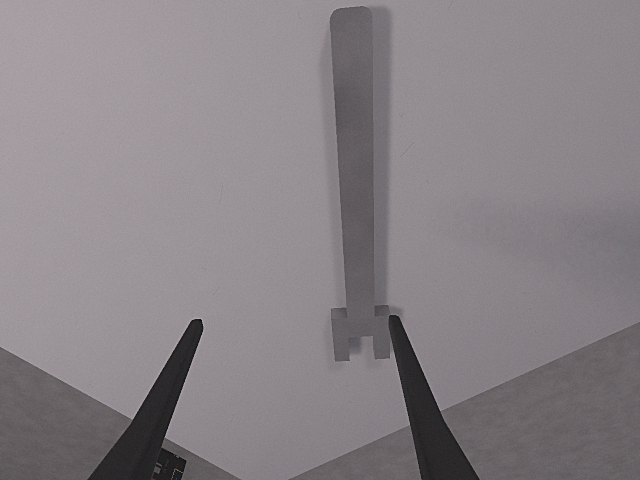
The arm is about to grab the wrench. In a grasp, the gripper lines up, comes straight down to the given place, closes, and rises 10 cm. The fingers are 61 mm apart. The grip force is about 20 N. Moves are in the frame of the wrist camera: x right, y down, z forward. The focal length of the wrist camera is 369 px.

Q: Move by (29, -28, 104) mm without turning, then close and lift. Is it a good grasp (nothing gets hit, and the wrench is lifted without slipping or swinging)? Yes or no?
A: No

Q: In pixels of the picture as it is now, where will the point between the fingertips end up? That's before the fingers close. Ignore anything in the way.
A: (355, 238)

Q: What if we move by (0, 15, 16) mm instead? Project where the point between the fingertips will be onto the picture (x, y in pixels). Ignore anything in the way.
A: (298, 351)

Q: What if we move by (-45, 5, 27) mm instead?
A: (186, 320)
